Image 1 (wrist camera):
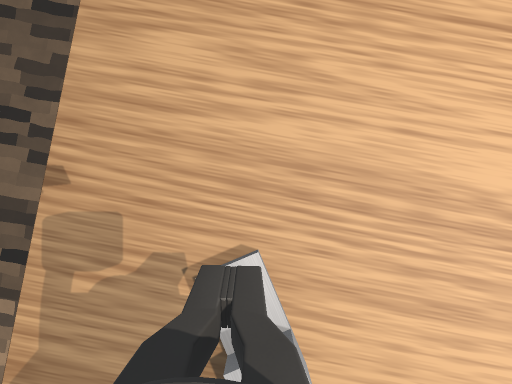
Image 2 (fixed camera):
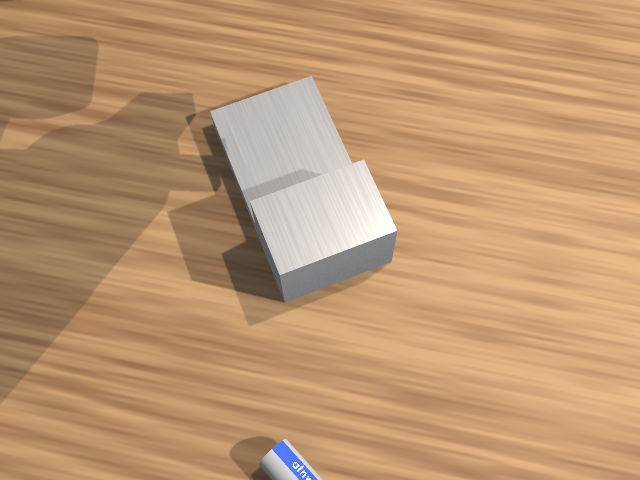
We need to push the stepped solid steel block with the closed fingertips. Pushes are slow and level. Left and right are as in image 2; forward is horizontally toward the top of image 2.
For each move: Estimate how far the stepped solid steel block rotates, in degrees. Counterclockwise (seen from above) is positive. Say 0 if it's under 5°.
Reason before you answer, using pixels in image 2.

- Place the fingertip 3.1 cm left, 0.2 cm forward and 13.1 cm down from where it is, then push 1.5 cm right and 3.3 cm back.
Center of mass: (308, 202)
Path: (234, 61) to (262, 116)
The line of the push goes through the center of mass.
That leaves almost no lever to turn it.
Answer: 0
